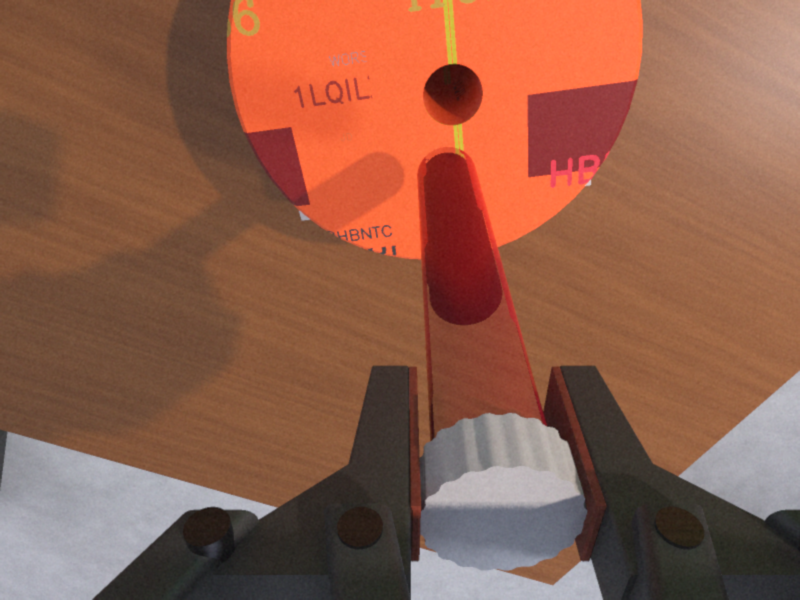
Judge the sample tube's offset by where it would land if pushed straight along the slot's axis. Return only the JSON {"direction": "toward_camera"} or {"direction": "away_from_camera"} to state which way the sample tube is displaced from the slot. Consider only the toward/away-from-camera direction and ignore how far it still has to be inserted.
{"direction": "away_from_camera"}

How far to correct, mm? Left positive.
-6.0 mm

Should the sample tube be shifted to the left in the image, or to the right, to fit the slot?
It should be shifted to the right.
